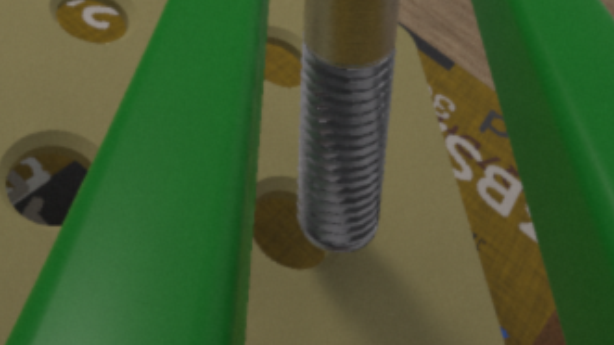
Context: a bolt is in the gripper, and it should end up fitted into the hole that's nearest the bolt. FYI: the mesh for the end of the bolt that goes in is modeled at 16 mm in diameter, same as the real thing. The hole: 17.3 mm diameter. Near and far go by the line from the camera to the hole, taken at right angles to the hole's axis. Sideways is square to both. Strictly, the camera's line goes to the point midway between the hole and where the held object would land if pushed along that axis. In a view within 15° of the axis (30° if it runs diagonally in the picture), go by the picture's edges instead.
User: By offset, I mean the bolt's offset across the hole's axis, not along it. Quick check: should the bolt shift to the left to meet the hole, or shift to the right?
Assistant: It should shift to the left.

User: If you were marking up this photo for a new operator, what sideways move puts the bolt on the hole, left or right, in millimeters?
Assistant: Left, 7 mm

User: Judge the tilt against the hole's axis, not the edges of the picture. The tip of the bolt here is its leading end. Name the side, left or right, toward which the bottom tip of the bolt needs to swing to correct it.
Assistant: left

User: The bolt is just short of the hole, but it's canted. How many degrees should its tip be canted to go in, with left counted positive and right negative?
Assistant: +18°
